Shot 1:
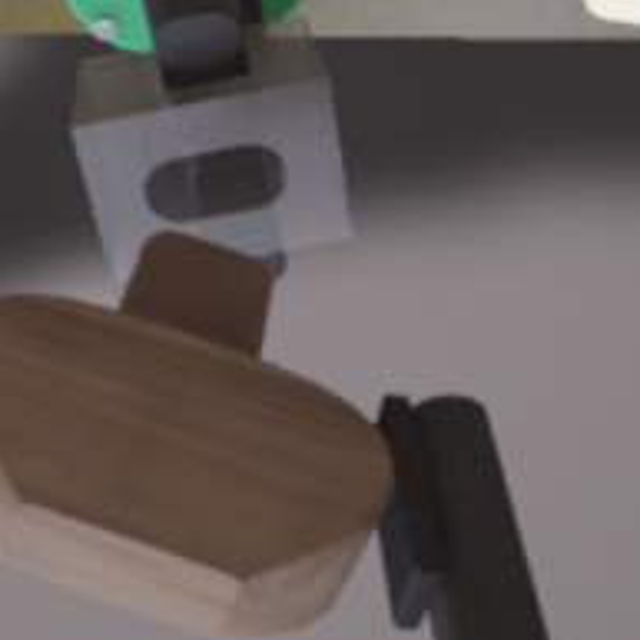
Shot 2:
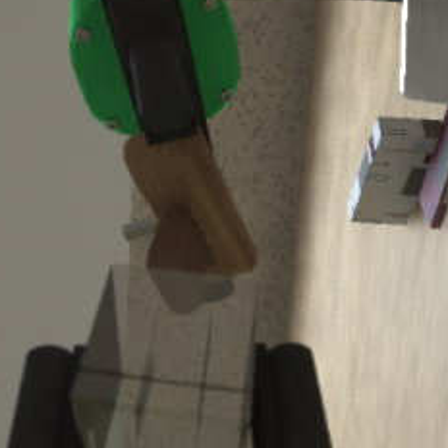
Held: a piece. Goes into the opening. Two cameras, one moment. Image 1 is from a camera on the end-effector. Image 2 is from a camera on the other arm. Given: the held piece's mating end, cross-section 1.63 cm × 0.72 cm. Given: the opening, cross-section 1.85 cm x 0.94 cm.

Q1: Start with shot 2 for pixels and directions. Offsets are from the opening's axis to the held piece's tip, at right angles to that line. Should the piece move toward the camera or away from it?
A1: toward

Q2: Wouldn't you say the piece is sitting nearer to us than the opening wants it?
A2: No

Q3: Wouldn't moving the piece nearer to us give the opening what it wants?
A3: Yes

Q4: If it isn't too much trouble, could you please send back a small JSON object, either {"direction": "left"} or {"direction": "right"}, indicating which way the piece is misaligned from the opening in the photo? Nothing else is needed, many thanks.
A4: {"direction": "left"}

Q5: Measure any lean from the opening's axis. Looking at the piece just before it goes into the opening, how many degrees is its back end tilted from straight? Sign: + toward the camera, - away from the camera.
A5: -12°

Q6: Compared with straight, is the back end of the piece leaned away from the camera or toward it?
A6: Away from the camera

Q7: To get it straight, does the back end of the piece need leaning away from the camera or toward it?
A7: Toward the camera
